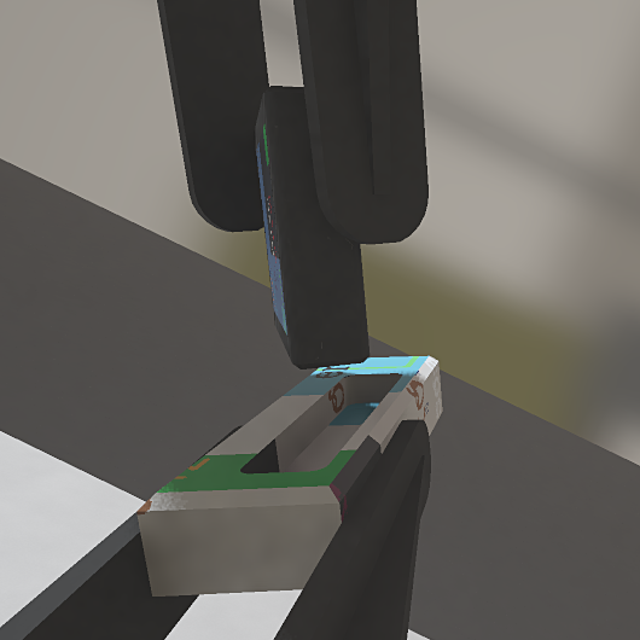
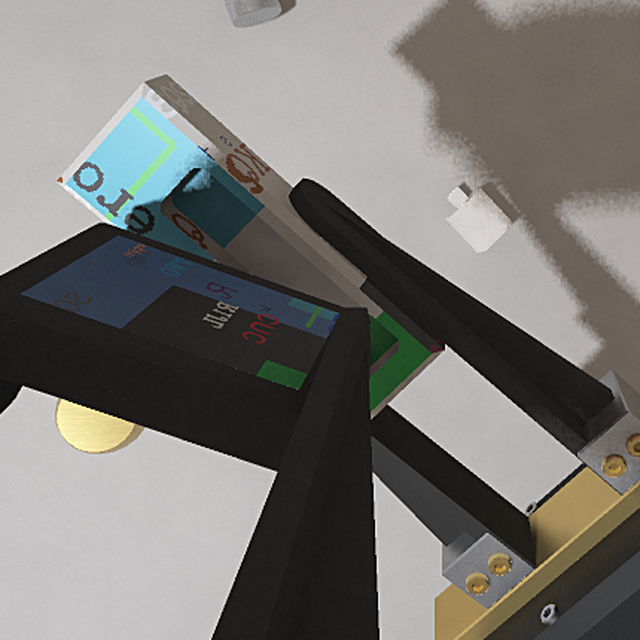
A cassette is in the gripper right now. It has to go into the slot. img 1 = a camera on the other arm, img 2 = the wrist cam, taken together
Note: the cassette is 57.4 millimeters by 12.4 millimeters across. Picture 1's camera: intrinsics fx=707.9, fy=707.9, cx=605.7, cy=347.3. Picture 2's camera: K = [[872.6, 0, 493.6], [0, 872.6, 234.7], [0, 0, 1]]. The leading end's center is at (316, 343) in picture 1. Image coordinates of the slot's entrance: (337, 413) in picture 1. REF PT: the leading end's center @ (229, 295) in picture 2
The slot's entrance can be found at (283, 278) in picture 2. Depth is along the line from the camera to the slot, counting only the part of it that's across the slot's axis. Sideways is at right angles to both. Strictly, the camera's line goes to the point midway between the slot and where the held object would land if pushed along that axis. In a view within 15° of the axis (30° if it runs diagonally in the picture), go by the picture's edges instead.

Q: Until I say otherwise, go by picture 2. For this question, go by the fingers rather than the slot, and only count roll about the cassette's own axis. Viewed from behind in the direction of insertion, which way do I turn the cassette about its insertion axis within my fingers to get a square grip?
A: Anticlockwise
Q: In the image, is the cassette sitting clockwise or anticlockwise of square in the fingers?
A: clockwise
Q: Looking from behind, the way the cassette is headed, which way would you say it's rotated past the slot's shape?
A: Counterclockwise.
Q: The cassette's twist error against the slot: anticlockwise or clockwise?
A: The twist error is anticlockwise.
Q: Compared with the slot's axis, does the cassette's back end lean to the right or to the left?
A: Left
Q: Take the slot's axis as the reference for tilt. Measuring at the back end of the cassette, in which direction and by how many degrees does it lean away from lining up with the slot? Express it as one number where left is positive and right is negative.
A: +2°
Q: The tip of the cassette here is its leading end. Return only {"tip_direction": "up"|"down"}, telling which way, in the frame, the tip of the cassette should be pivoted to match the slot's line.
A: {"tip_direction": "up"}
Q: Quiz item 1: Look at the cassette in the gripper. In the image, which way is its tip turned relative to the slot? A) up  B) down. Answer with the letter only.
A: B
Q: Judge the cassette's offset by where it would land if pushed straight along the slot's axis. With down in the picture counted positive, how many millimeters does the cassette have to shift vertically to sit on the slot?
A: 1 mm
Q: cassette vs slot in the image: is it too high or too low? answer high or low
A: high
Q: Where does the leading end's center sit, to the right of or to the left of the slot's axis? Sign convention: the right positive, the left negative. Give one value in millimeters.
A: -8
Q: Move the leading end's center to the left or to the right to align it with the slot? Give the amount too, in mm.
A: Right, 8 mm
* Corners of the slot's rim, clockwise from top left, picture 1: (234, 474), (346, 374), (404, 372), (323, 470)
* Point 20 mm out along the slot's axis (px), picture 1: (326, 314)
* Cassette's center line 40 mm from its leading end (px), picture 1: (295, 138)
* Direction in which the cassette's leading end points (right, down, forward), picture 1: [0.03, 0.98, 0.18]
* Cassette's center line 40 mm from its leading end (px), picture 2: (150, 377)
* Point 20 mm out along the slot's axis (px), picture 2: (262, 313)
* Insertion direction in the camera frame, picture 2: [-0.02, -0.29, 0.96]
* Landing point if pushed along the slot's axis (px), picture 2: (245, 273)
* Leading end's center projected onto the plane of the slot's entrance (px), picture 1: (323, 403)
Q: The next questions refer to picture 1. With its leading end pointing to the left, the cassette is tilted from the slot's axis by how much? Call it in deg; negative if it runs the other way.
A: 1
